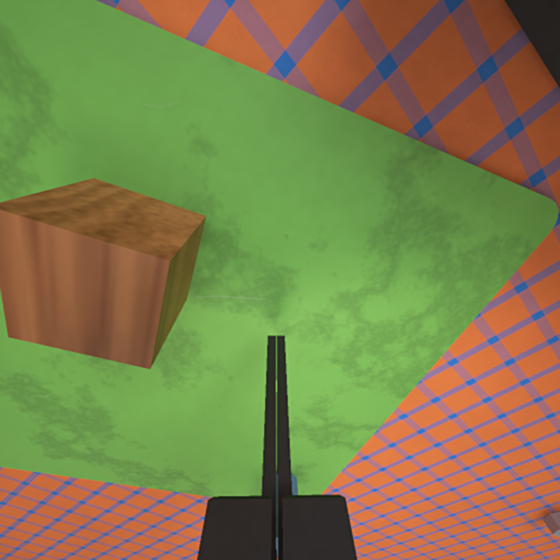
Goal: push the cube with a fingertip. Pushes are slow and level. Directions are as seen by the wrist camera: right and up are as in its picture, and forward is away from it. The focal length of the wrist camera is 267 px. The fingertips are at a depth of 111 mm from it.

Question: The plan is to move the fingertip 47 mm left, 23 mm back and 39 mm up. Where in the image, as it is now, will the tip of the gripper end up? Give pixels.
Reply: [131, 239]

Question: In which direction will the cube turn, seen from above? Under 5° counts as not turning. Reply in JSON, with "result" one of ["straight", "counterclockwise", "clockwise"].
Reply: {"result": "counterclockwise"}
